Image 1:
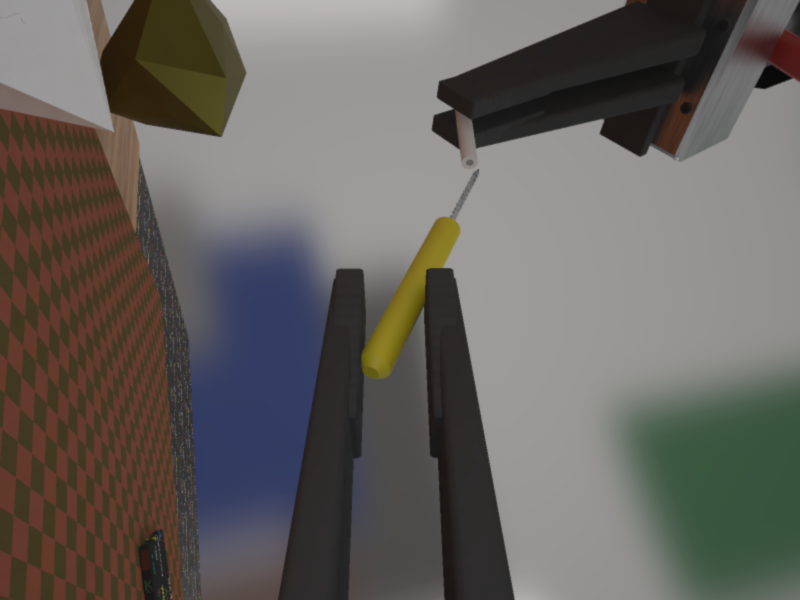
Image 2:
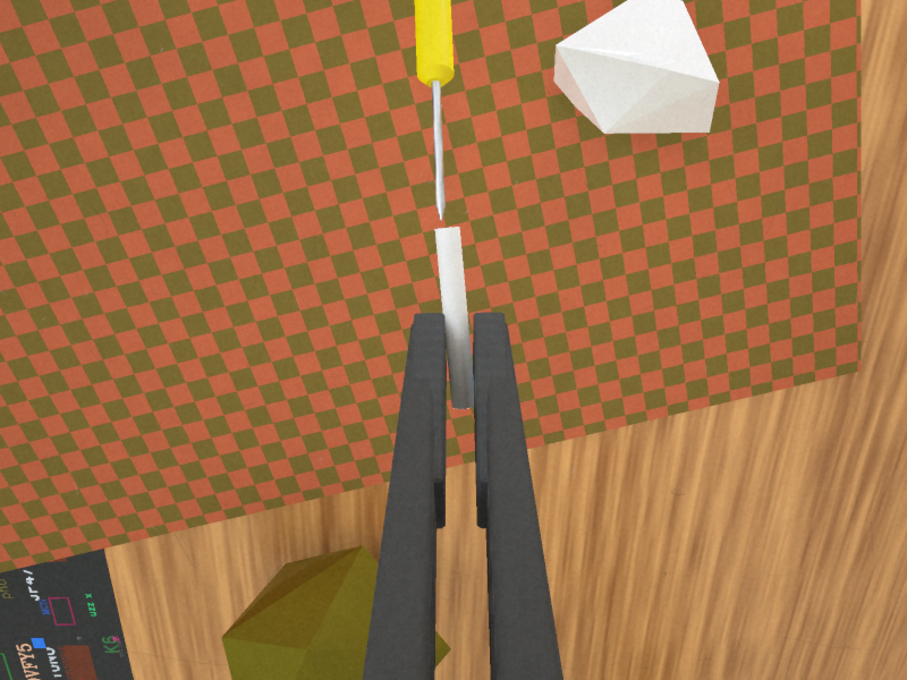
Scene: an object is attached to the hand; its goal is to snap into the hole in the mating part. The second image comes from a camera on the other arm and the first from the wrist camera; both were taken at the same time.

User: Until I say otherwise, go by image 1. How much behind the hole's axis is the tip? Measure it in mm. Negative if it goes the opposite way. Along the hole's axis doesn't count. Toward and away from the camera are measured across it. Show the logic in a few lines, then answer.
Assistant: Image 1: tip at (478, 169), hole at (469, 162)
Image 2: tip at (441, 220), hole at (447, 227)
Let g be the gap along the axis, d the offset away from image 1's camera, and s the offset to the right in image 1
s ≈ 2.2 mm
In image 1 it looks 2.3 mm out along the axis: 0.6 g + 0.8 d - 0.01 s = 2.3
In image 2 it looks 1.5 mm out along the axis: 1.0 g - 0.01 s = 1.5
Solving: g = 1.5 mm, d = 1.8 mm
=> 1.8
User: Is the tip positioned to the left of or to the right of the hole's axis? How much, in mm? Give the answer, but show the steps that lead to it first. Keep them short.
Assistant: Tip at (478, 169), hole at (469, 162)
Gap along the axis ≈ 1.5 mm
Pushed straight in, it lands at (477, 166)
Its miss has a component of 7.6 px to the right
Scale that way ≈ 3.42 px/mm
Offset = 7.6 / 3.42 = 2.2 mm
=> Right, 2.2 mm
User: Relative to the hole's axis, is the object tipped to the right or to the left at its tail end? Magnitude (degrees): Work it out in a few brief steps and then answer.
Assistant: Tip at (478, 169)
50 mm back along its center line: (422, 274)
If it were straight, that would be at (497, 296)
The difference has a component of 70.2 px to the left
At about 4.17 px/mm, that's 70.2 / 4.17 = 16.8 mm
Its tail end leans asin(16.8 / 50) = 20° that way, so its tip points to the right
=> Left, 20 deg
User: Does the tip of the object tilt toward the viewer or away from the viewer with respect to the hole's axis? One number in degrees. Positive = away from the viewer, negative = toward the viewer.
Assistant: 9
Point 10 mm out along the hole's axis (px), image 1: (472, 184)
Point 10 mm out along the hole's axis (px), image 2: (442, 175)
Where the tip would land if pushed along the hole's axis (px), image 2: (442, 228)
